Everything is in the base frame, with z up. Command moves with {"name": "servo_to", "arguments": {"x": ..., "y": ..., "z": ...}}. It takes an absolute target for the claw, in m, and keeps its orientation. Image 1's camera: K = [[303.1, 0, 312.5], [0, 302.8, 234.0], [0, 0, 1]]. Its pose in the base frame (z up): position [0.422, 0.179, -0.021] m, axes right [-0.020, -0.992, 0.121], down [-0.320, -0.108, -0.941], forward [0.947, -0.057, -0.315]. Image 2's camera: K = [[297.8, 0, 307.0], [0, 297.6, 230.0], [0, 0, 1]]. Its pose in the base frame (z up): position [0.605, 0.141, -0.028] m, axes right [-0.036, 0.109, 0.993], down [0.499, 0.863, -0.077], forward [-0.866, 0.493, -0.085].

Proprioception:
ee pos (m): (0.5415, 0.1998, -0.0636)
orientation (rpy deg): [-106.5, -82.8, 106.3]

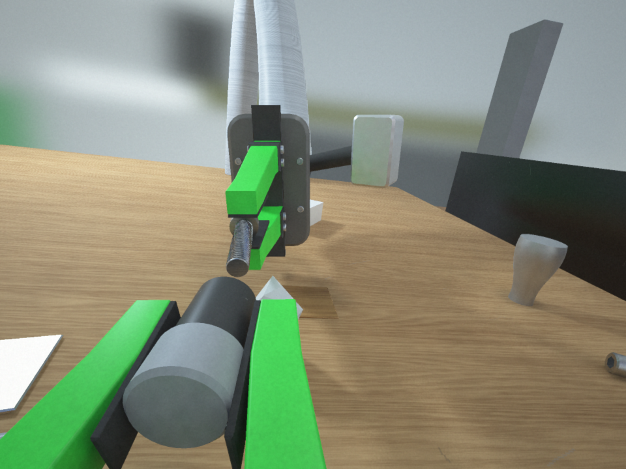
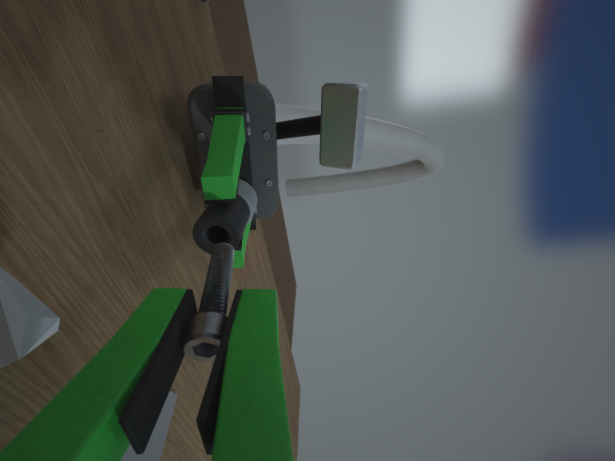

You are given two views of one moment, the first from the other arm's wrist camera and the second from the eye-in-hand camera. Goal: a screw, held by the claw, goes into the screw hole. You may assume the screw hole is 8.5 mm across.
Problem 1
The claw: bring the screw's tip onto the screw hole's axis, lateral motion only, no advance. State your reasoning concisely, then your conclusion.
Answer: Now at (0.5415, 0.1998, -0.0636)
Move by (0.0002, 0.0005, -0.0061)
x: 0.5415 + 0.0002 = 0.5417
y: 0.1998 + 0.0005 = 0.2003
z: -0.0636 - 0.0061 = -0.0697
=> {"name": "servo_to", "arguments": {"x": 0.5417, "y": 0.2003, "z": -0.0697}}
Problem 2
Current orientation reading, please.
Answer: [-106.5, -82.8, 106.3]
